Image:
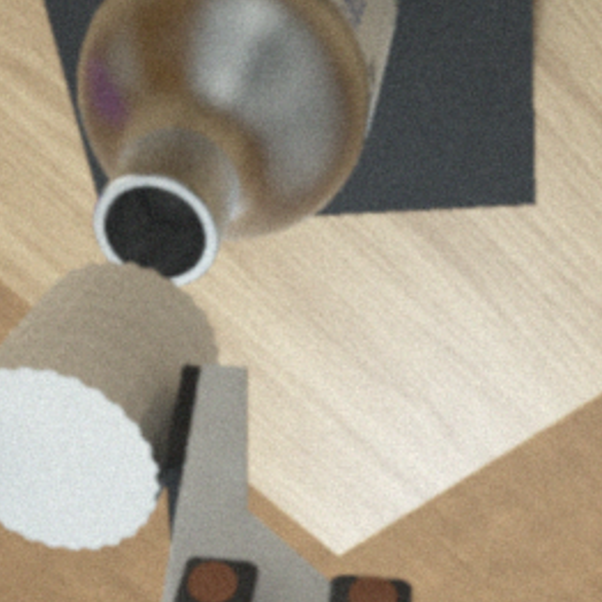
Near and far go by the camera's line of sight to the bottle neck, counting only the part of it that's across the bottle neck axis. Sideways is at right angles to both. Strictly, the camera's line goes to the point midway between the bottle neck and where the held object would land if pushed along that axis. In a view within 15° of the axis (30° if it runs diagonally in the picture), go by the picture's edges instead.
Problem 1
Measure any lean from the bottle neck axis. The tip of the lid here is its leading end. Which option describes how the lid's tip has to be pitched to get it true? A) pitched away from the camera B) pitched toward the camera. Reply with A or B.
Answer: B
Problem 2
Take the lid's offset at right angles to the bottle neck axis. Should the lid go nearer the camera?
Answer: No
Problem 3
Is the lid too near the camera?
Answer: Yes
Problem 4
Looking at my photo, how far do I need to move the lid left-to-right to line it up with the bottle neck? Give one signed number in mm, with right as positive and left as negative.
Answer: -4 mm
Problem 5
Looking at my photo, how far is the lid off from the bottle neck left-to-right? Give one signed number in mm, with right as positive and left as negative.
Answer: +4 mm
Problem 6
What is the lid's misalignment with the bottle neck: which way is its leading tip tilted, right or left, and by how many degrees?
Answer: Right, 5 degrees
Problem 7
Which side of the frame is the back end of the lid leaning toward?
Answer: Left
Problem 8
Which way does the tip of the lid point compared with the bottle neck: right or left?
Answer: Right
